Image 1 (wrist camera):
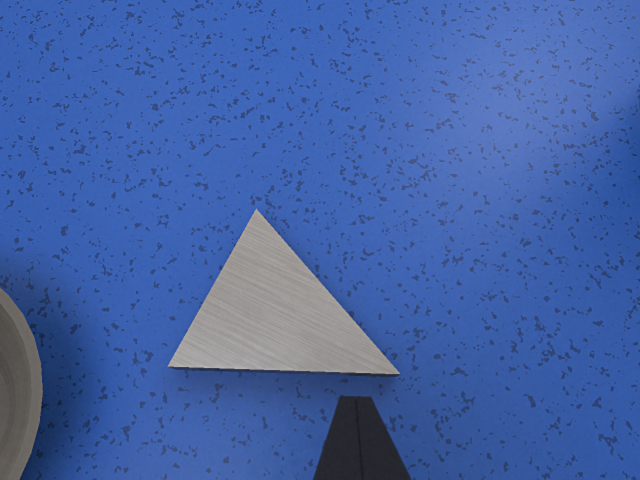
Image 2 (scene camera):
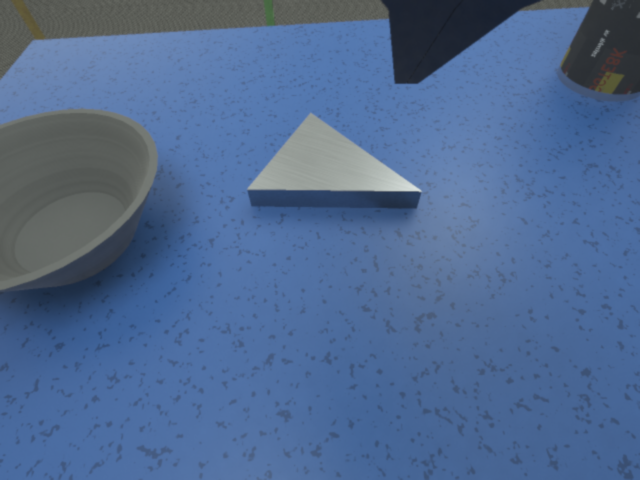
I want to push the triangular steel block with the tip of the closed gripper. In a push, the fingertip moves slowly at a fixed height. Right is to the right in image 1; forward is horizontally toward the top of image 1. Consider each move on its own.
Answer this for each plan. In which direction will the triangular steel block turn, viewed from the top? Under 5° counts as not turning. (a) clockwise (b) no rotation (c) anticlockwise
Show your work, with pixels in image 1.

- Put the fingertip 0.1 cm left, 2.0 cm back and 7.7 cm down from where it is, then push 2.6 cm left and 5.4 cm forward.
Center of mass: [275, 316]
Path: [340, 478] to [269, 324]
Looking along the push, its line passes 0.3 cm left of the center of mass.
That leaves almost no lever to turn it.
Answer: b

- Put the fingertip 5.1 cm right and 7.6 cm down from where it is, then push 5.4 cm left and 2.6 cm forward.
Center of mass: [275, 316]
Path: [482, 416] to [332, 344]
The line of the push goes through the center of mass.
That leaves almost no lever to turn it.
Answer: b
